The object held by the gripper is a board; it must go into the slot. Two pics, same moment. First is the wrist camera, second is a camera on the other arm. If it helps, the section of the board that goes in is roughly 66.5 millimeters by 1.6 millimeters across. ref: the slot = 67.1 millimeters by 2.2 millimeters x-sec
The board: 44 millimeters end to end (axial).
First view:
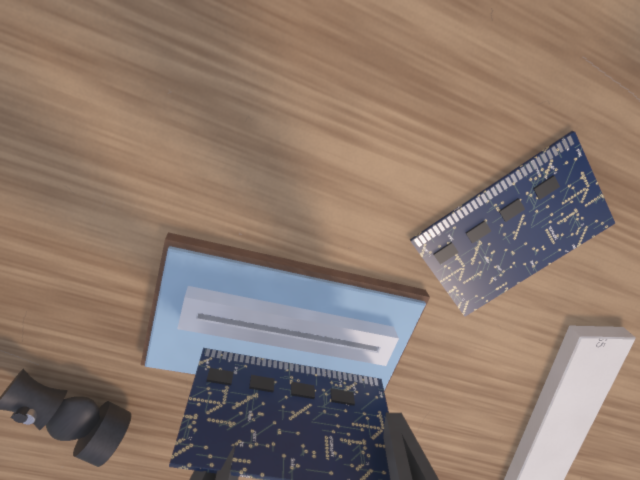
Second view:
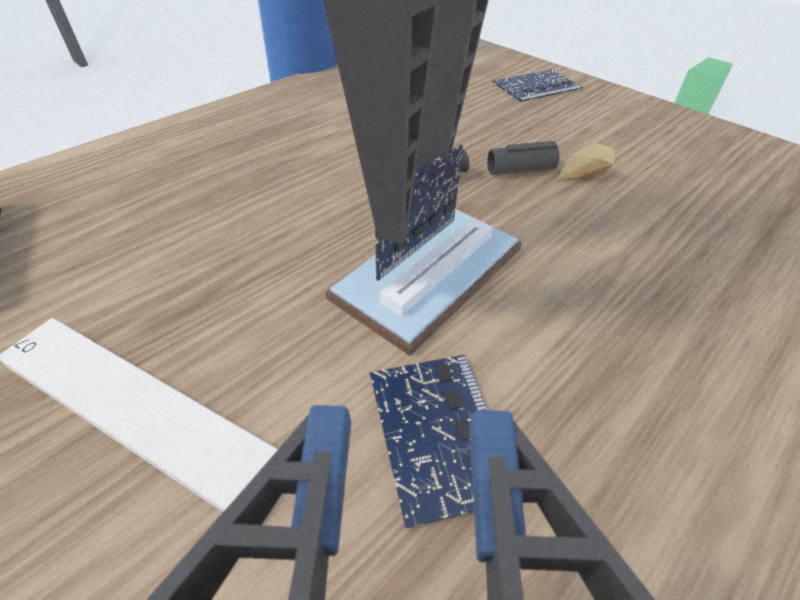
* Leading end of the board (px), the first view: (294, 364)
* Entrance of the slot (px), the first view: (292, 334)
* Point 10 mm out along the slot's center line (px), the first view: (293, 353)
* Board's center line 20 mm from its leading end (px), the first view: (293, 409)
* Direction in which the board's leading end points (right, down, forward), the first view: [-0.04, -0.44, 0.90]
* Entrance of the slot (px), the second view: (440, 257)
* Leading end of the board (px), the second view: (418, 248)
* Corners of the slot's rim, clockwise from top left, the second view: (397, 291), (474, 226), (478, 228), (401, 293)
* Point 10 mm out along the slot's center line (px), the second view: (442, 242)
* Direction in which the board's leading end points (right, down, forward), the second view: [-0.02, 0.74, 0.67]
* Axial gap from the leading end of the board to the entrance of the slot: 2.2 mm
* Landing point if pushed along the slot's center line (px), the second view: (418, 251)
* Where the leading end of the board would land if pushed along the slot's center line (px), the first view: (294, 360)
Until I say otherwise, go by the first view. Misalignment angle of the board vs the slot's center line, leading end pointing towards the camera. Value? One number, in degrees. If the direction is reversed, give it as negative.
1.0
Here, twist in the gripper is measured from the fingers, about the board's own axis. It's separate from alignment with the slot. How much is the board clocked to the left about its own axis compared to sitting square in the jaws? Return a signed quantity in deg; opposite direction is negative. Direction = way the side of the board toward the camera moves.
-14.7
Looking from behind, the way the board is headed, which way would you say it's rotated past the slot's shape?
Counterclockwise.
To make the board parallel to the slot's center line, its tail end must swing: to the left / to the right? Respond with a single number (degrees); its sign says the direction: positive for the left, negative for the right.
-4.1
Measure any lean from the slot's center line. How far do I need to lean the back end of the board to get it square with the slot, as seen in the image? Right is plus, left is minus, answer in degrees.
4.1°
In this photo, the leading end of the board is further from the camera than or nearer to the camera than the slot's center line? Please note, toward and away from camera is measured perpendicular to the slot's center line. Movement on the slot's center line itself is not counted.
Further
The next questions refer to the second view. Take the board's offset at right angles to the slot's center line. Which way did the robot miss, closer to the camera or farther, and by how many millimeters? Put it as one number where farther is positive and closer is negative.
+3.3 mm
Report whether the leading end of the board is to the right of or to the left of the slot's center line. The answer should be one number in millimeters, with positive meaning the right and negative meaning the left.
-11.8
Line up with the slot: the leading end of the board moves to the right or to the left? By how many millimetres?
Right, 11.8 mm
